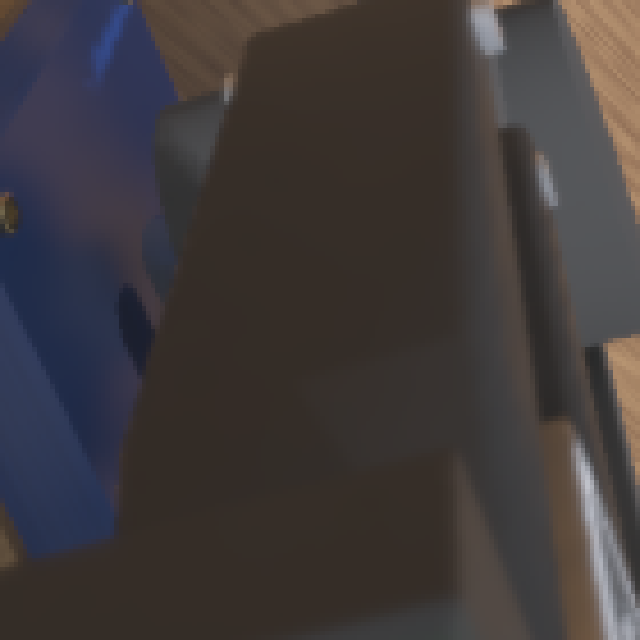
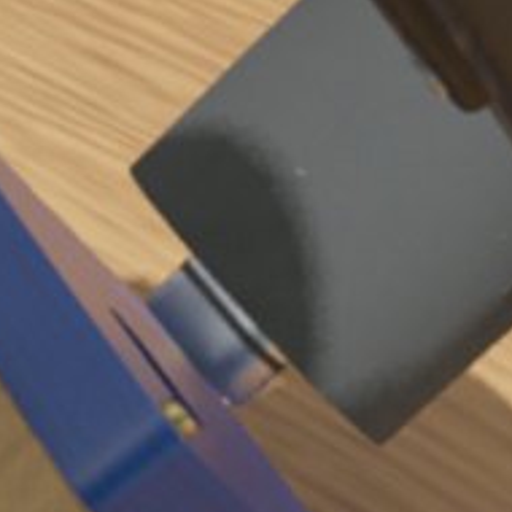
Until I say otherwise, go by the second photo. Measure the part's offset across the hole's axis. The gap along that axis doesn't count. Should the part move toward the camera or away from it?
toward
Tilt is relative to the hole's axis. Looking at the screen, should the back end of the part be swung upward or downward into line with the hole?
downward
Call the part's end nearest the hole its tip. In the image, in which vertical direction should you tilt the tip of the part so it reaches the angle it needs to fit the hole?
Up
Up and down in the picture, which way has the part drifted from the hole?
Down
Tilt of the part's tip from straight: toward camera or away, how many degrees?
Away, 4°
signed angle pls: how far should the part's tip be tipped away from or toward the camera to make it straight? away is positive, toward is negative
-4°
